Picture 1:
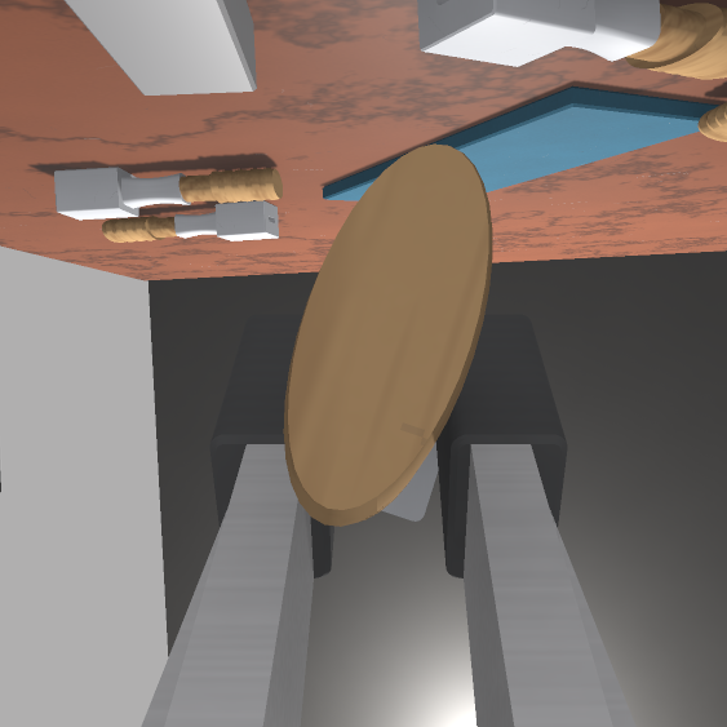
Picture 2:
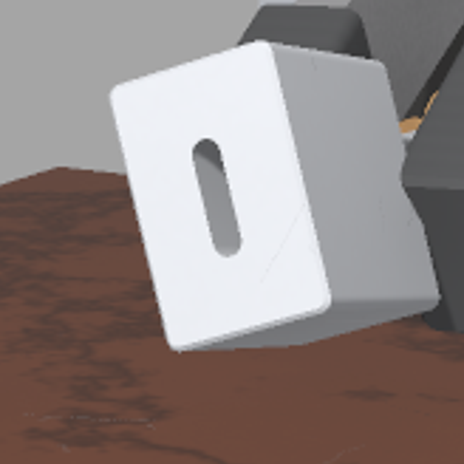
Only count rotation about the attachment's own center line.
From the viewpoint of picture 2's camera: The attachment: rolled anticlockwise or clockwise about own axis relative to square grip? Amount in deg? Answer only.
Anticlockwise, 18°
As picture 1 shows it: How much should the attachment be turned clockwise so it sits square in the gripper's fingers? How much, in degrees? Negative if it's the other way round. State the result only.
-18
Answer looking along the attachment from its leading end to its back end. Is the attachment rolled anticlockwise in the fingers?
Yes
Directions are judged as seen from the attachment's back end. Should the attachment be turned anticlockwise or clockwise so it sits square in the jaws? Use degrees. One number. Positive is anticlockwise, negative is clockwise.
+18
